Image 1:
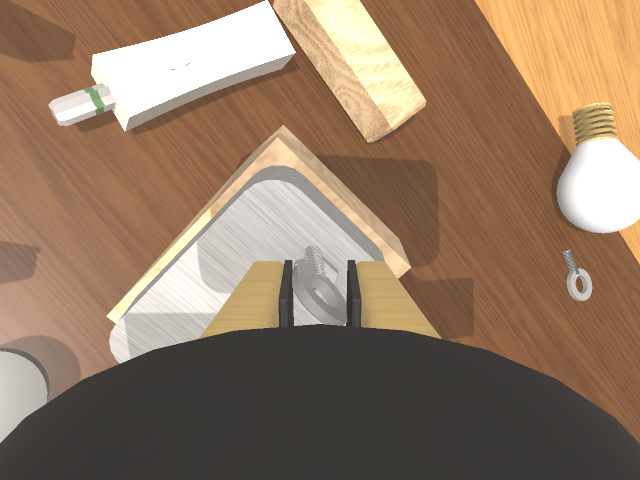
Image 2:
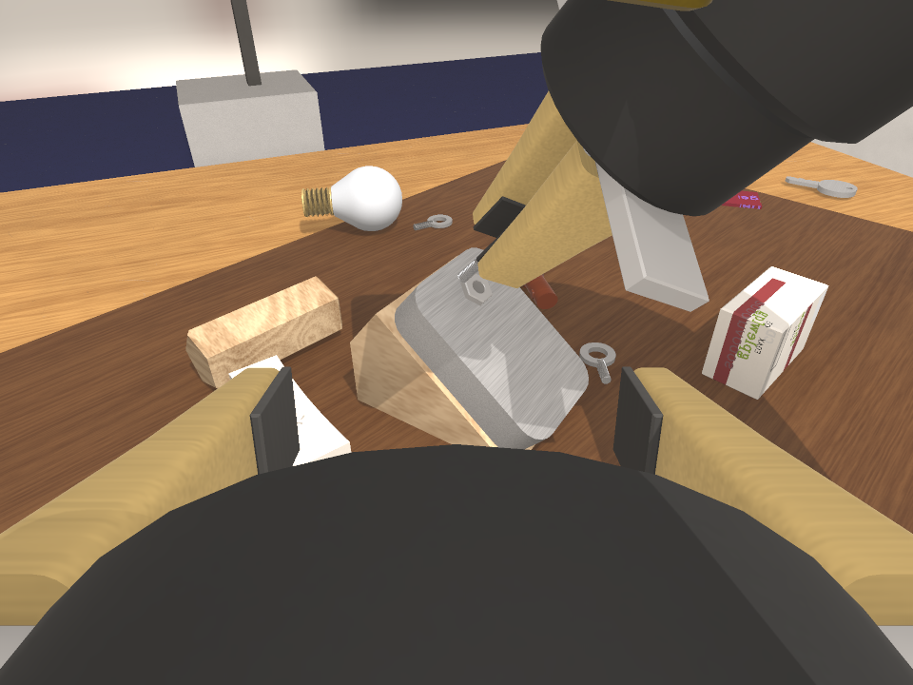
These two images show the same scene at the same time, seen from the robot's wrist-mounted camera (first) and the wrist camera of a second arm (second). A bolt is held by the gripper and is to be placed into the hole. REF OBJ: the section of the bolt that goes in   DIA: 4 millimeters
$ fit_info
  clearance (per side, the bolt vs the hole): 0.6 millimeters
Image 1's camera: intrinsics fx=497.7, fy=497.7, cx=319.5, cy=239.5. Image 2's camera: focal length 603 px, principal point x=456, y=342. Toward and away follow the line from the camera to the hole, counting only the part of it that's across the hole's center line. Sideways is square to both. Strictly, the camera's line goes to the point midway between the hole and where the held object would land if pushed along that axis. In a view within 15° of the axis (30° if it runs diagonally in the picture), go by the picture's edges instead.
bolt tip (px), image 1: x=312, y=251
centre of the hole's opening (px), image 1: x=313, y=281
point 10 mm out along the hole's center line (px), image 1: x=313, y=301
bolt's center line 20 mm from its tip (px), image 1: x=321, y=303
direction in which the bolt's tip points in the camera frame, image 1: [-0.10, -0.48, 0.87]
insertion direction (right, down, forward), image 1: [0.00, -0.36, 0.93]
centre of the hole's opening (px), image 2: x=478, y=286
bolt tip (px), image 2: x=461, y=278
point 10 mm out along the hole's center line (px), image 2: x=495, y=272
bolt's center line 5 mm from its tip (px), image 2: x=470, y=270
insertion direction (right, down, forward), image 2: [-0.52, 0.43, 0.74]
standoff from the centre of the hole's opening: 2.2 mm
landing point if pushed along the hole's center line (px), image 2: x=458, y=281
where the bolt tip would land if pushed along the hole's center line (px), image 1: x=312, y=248
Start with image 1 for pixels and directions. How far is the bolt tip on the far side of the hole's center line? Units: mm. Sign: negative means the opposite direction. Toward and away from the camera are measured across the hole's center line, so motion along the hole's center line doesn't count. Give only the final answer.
-8.6
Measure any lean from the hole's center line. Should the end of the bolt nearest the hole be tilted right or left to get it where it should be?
right
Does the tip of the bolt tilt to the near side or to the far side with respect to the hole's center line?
near side
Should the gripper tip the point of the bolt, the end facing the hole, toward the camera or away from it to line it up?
Away from it
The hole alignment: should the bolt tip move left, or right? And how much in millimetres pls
right, 0.5 mm
